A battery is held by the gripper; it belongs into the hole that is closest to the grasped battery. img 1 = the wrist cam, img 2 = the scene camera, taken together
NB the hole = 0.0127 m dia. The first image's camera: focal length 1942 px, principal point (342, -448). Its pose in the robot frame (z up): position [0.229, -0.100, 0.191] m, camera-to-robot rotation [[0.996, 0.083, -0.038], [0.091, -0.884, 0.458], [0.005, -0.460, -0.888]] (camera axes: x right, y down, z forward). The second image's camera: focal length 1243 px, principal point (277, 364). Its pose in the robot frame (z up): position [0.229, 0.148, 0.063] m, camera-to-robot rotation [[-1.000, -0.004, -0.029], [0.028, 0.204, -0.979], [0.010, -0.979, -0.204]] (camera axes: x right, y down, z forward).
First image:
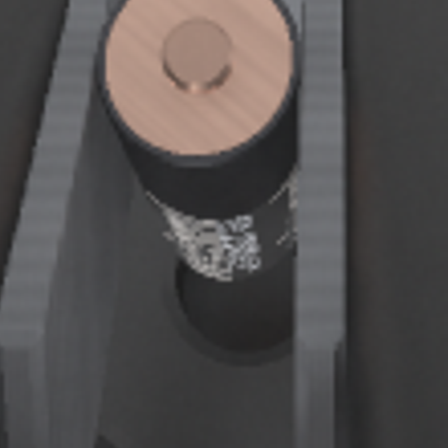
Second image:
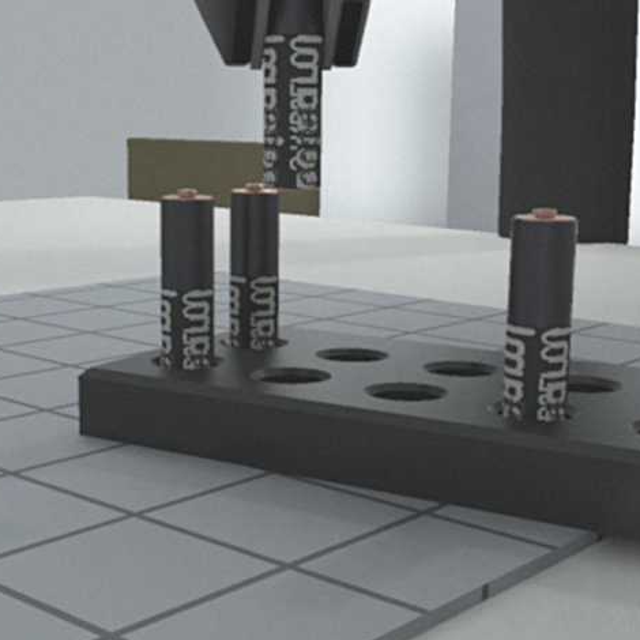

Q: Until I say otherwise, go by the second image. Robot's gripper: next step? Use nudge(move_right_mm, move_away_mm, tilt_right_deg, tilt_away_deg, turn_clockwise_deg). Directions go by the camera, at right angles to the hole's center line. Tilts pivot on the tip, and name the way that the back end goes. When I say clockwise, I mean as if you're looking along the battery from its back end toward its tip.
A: nudge(0.2, 0.5, 0, 0, 0)
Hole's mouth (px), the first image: (247, 271)
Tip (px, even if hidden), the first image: (233, 201)
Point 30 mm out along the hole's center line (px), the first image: (231, 218)
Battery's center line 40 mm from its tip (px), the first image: (202, 76)
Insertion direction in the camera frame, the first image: [0.00, 0.46, 0.89]
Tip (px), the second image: (292, 188)
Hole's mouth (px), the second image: (291, 375)
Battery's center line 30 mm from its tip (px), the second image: (293, 16)
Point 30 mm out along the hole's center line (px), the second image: (293, 214)
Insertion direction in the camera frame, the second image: [-0.01, 0.98, 0.20]
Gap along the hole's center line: 34.7 mm
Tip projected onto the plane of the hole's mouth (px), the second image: (290, 375)
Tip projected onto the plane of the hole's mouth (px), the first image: (251, 266)

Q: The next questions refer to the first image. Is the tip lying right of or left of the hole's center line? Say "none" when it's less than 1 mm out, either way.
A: none
